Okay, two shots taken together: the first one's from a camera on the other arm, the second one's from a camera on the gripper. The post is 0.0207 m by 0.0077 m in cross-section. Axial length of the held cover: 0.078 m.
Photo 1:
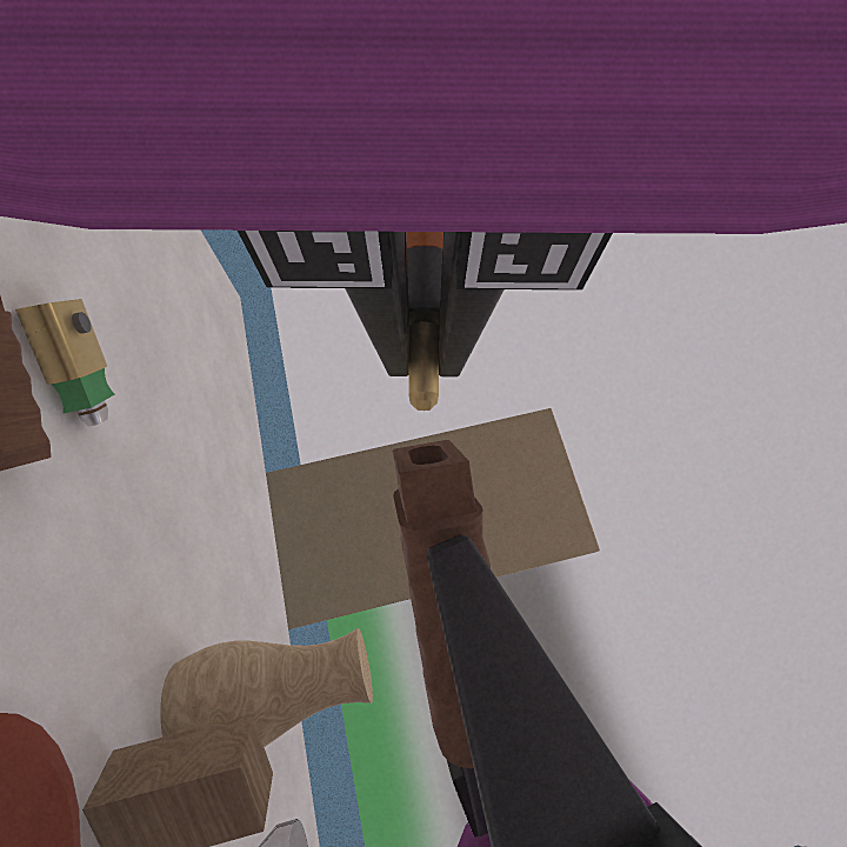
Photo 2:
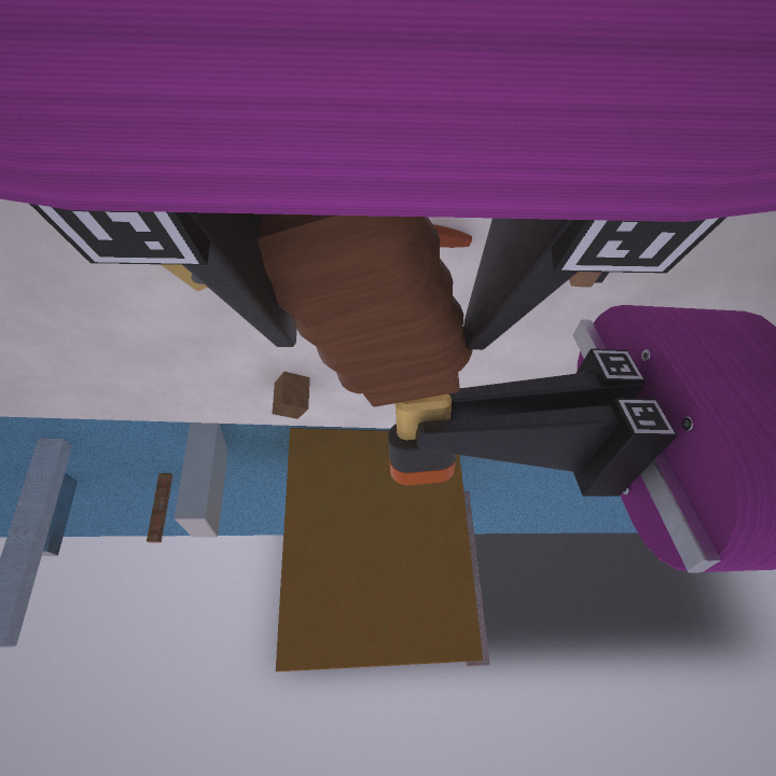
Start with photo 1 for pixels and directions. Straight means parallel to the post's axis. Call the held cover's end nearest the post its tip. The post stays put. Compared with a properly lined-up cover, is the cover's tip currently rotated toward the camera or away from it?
The tip is rotated 17° toward the camera.
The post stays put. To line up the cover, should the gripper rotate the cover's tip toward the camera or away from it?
Rotate the tip 17° away from the camera.
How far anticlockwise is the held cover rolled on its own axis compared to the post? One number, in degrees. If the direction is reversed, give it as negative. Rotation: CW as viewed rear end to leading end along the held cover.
-5
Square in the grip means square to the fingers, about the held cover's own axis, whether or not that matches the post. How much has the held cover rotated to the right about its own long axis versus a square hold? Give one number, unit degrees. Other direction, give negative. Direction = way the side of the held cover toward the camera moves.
-1
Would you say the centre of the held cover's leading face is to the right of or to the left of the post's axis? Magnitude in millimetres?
Right, 1 mm
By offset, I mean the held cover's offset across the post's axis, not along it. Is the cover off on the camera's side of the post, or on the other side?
the other side
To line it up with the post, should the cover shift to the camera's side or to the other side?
the camera's side
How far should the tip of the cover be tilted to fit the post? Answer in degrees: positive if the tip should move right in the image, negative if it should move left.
+9°
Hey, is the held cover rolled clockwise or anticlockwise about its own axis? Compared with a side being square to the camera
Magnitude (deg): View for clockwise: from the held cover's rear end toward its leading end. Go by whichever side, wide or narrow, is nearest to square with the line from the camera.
Clockwise, 5 degrees
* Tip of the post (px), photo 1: x=423, y=405
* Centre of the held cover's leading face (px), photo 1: x=427, y=454
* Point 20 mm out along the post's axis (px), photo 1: x=423, y=481
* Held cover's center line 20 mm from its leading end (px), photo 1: x=437, y=524
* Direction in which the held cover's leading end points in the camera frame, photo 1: [-0.15, -0.98, -0.16]
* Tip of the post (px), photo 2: x=423, y=398
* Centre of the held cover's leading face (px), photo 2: x=413, y=377
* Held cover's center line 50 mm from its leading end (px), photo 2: x=360, y=281
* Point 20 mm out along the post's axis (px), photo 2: x=423, y=359
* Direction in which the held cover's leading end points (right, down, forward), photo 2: [0.32, 0.47, 0.82]
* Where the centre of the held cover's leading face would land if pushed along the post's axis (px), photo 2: x=414, y=401
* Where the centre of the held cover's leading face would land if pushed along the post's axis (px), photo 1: x=427, y=408
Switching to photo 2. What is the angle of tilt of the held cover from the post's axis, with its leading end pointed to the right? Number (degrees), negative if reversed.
+15
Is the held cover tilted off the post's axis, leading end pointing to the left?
No
